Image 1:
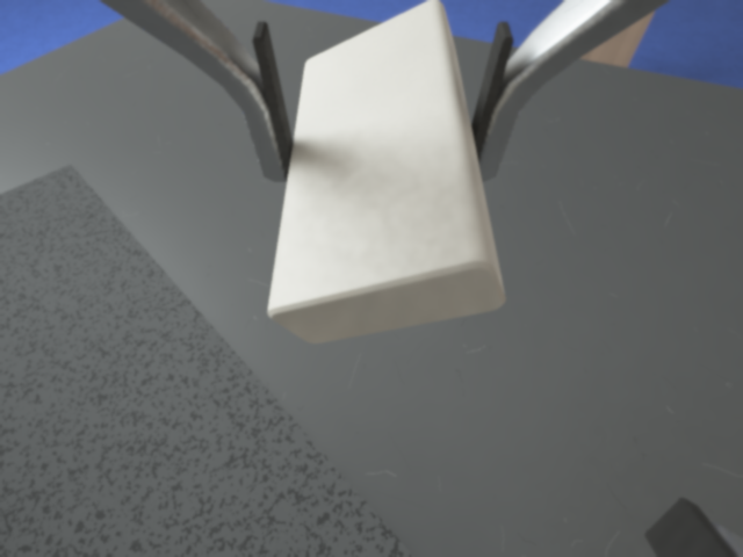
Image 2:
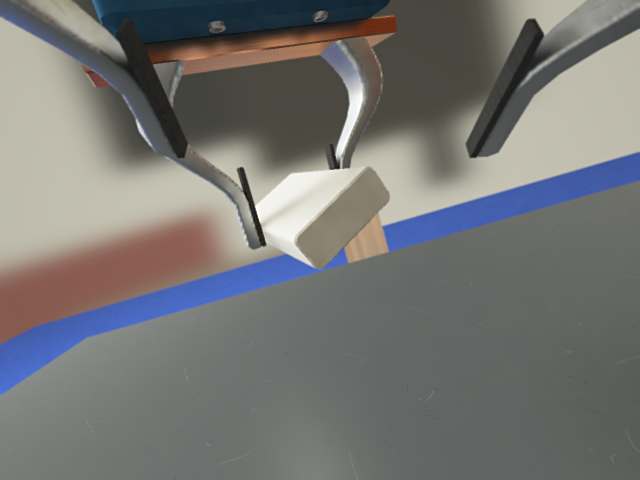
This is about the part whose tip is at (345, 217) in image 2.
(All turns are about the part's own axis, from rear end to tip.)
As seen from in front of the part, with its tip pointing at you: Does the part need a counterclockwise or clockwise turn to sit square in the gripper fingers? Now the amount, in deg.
25° clockwise
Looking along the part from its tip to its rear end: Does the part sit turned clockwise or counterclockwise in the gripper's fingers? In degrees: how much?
25° counterclockwise
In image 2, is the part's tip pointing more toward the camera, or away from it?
toward
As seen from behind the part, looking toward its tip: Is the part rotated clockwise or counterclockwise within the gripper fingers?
clockwise
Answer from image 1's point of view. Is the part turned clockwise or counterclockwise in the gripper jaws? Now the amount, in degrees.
25° counterclockwise
